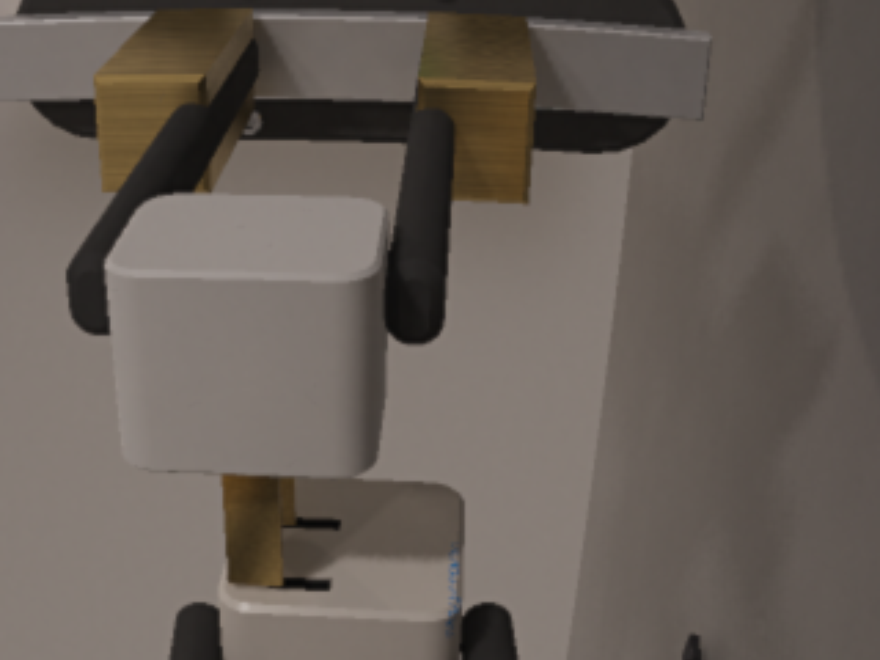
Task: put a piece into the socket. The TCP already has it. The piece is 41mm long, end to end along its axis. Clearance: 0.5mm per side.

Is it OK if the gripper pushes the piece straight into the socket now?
Not yet. Shift the piece 5.1 mm right and 0.6 mm farther from the camera. Then slide it straight in.

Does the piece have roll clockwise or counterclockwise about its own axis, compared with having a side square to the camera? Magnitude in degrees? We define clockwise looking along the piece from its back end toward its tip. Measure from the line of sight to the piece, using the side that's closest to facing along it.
clockwise, 9°

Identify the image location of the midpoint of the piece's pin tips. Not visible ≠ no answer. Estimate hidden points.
(263, 552)

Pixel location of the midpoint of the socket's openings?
(305, 552)

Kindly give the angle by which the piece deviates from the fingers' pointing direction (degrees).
90°

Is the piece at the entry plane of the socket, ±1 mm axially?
yes

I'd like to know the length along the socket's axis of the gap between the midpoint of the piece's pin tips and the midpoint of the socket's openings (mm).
0.7 mm

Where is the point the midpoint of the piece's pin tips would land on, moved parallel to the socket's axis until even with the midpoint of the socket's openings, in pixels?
(263, 557)

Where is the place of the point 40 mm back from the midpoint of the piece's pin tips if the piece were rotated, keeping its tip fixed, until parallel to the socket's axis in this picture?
(251, 238)

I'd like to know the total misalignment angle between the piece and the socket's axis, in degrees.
0°

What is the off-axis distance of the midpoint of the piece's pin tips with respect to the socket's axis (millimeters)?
5.1 mm
